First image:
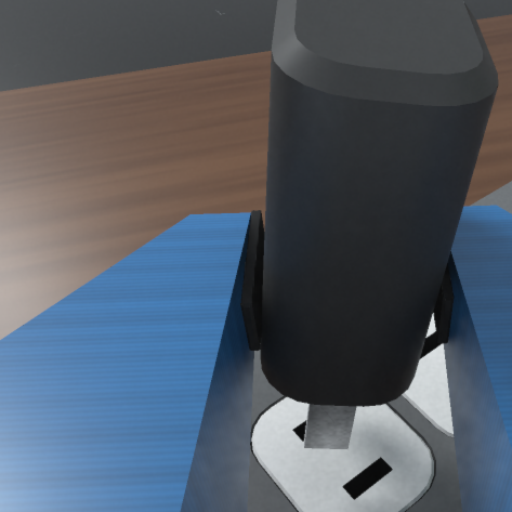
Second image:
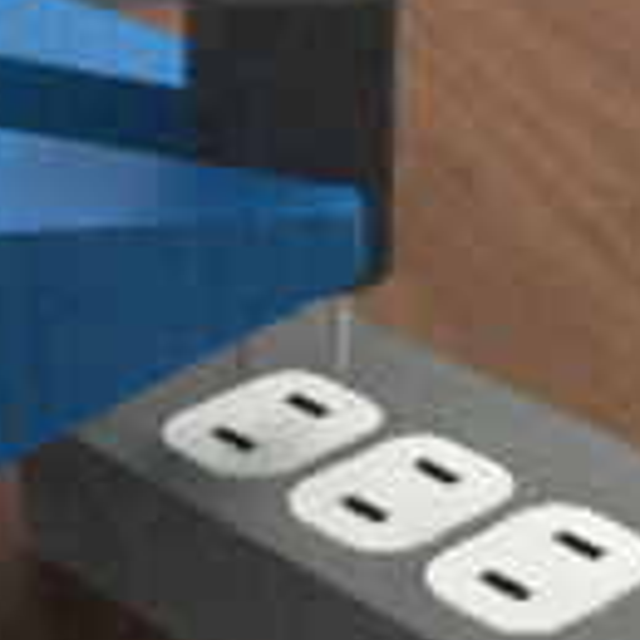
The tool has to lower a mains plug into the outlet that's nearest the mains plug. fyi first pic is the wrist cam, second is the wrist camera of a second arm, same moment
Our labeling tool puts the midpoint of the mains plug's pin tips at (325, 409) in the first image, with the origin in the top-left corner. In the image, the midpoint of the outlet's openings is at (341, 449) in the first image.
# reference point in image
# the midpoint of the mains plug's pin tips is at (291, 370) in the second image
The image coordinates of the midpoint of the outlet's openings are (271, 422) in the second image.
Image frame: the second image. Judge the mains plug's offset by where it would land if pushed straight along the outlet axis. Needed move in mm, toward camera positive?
2 mm
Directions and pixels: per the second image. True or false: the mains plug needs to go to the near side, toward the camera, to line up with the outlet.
True
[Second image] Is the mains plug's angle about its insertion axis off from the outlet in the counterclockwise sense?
No.
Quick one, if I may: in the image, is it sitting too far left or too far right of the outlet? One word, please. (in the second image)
right
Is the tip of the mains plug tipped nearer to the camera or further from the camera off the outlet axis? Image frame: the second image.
Further
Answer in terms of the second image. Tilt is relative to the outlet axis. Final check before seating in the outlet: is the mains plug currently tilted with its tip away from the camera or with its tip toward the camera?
It is tilted with its tip 8° away from the camera.
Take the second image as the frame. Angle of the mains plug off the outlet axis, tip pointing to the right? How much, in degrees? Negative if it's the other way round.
-2
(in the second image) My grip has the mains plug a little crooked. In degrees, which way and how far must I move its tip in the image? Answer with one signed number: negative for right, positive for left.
-2°
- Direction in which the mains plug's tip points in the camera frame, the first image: [-0.14, 0.72, 0.68]
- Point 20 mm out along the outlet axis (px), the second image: (263, 286)
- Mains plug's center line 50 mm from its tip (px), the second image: (289, 31)
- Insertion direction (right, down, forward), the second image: [-0.01, 0.87, 0.50]
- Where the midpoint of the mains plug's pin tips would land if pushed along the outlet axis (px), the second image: (294, 412)
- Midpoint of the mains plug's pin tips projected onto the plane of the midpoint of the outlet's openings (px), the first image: (327, 432)
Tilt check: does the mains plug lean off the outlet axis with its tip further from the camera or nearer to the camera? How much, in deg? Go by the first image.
Nearer, 1 degree
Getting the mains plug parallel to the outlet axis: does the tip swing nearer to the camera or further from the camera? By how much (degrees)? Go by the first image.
Further, 1 degree
